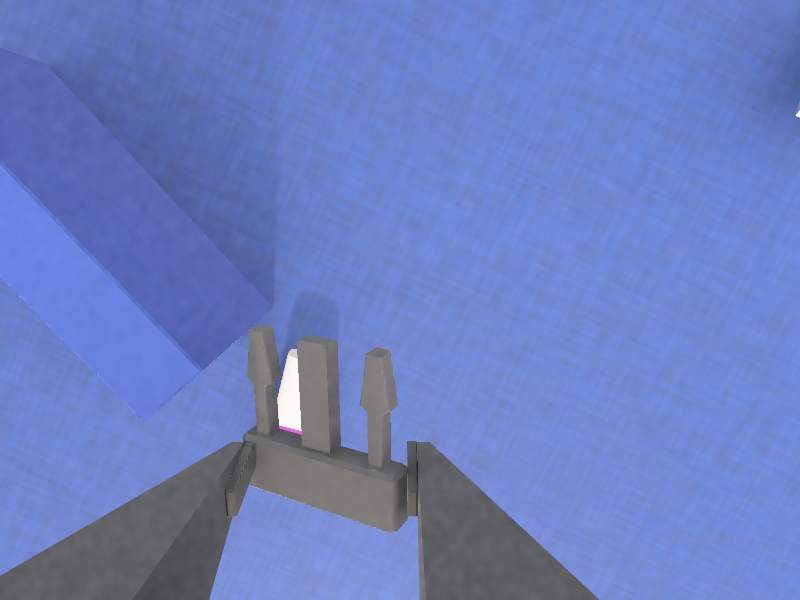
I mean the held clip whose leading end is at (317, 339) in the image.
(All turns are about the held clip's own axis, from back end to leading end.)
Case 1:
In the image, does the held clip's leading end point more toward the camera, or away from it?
toward
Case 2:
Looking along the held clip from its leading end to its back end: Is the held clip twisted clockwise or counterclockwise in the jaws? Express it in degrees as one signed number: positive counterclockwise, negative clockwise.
-28
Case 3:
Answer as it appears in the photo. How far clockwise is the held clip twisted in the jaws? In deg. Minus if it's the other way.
28
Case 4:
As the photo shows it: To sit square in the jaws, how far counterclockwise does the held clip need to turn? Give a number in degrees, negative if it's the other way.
28
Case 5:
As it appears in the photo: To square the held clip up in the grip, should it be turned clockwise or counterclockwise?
counterclockwise
